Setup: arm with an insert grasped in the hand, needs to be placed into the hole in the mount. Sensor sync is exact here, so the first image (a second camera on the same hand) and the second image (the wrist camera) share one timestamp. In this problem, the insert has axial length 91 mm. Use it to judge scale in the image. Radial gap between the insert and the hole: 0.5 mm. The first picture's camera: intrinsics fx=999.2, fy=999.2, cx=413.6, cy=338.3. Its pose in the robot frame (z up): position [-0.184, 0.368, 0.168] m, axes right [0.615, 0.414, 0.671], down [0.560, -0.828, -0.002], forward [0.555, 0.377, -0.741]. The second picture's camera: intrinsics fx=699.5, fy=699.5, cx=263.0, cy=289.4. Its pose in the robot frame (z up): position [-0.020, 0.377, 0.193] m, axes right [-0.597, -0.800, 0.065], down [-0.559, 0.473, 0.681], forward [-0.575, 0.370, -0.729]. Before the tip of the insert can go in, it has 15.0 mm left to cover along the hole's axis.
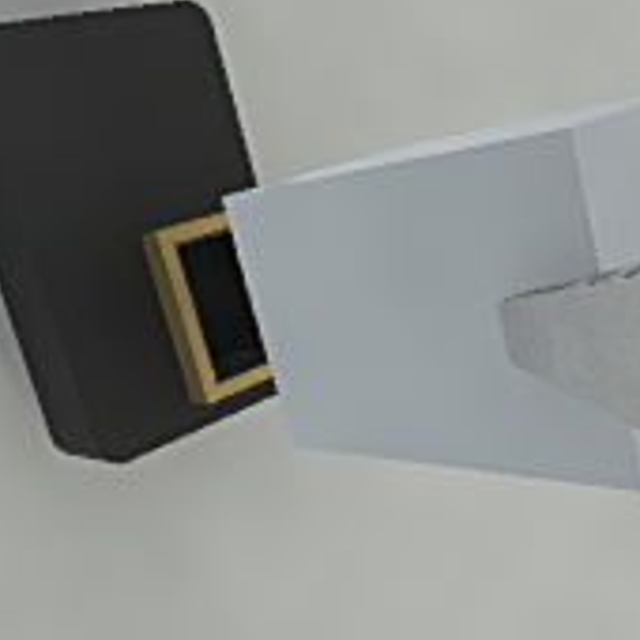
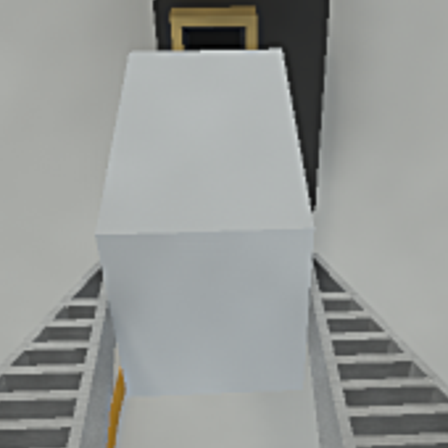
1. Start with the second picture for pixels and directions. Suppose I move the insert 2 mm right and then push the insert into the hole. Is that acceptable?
Yes. It's already straight, so go ahead.
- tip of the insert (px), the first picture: [284, 296]
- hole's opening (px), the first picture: [234, 301]
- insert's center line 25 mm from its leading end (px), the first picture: [366, 291]
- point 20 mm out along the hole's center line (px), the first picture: [291, 298]
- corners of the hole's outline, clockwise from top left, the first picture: [179, 247], [249, 225], [285, 351], [219, 379]
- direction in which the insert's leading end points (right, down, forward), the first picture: [-0.68, 0.00, 0.74]
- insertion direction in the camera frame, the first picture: [-0.67, 0.00, 0.74]
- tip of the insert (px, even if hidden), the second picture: [209, 97]
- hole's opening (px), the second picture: [215, 74]
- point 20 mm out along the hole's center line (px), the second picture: [217, 106]
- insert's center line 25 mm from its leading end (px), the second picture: [210, 143]
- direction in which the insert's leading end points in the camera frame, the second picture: [-0.06, -0.68, 0.73]
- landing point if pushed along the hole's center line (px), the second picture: [209, 74]
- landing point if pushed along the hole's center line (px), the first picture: [242, 298]

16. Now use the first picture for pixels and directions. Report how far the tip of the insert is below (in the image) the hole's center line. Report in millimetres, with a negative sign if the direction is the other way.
0

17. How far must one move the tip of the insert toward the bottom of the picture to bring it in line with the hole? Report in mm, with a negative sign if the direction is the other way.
0
